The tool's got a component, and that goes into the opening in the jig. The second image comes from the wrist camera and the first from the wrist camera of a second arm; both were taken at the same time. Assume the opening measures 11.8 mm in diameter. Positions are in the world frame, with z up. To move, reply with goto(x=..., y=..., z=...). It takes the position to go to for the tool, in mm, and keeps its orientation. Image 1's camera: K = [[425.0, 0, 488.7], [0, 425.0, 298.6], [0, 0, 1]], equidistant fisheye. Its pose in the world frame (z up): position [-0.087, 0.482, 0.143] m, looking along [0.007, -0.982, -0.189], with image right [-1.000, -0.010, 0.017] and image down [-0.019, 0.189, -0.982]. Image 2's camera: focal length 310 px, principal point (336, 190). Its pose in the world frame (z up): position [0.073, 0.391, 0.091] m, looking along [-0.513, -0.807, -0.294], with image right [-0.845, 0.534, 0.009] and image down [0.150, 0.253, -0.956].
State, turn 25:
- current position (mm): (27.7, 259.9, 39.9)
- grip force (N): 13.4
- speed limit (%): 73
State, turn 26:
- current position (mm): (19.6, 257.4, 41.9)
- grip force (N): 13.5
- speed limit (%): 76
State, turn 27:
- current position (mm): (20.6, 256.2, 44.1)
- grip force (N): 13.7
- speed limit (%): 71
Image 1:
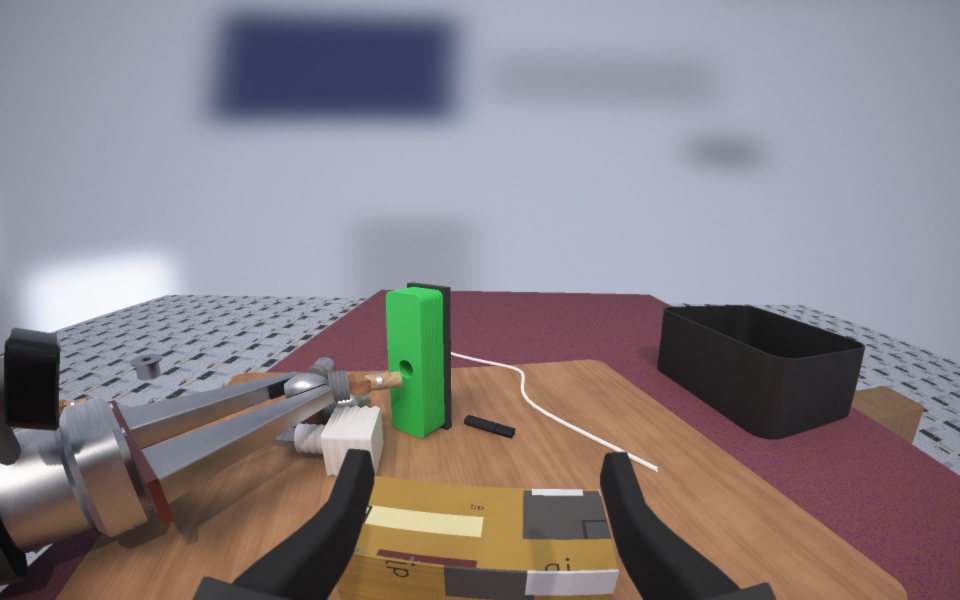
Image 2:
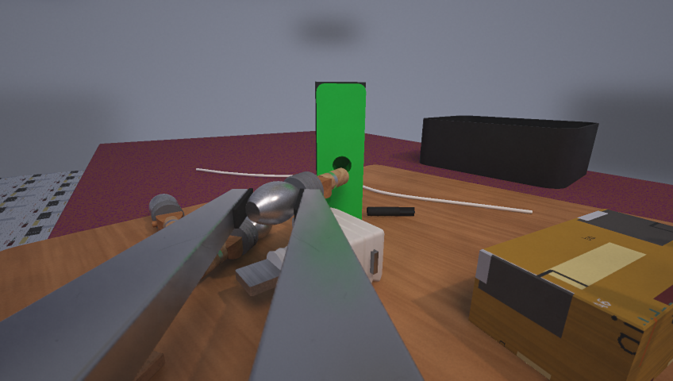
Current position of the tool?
(20.6, 256.2, 44.1)
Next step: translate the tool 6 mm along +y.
goto(x=20.6, y=262.2, z=44.1)
